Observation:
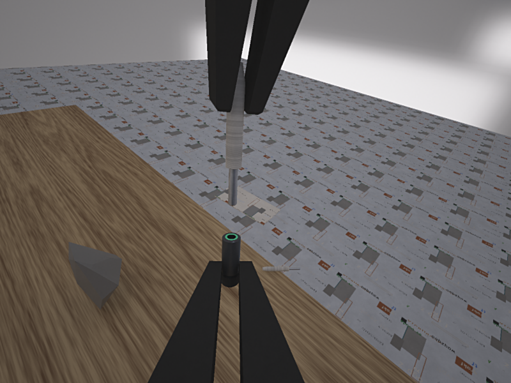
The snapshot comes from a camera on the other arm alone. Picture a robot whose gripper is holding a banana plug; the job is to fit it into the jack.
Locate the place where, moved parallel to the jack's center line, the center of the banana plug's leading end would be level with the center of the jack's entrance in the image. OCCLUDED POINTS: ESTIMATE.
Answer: [231, 233]
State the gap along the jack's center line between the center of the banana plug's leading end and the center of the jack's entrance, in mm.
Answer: 14.9 mm
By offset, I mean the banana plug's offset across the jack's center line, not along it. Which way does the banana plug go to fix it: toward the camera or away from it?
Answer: Toward the camera, 3.5 mm.
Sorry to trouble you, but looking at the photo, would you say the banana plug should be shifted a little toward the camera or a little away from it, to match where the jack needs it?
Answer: toward
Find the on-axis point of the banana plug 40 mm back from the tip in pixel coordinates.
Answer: [235, 114]
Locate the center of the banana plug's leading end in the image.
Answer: [232, 204]
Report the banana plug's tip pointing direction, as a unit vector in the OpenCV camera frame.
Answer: [-0.06, 0.93, 0.36]
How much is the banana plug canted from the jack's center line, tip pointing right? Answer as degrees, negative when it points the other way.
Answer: 0
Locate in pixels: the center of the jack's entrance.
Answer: [231, 236]
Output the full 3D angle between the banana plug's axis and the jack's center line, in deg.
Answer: 0°
